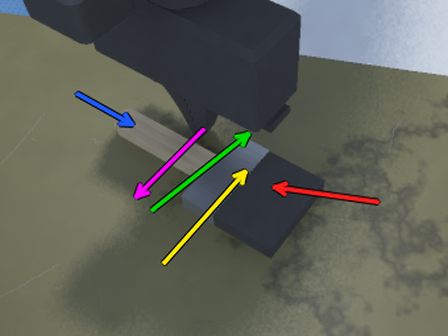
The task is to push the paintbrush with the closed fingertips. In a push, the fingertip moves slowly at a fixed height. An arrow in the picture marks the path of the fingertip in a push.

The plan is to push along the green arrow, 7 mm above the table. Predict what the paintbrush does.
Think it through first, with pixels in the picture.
The push goes from (152, 209) to (247, 134).
In the picture, it goes mostly right.
The center of mass is at (225, 177).
The push's line passes above the center of mass.
Pushing right, above the center of mass, turns it clockwise.
Answer: It slides, and turns clockwise by about 35° (seen from above).
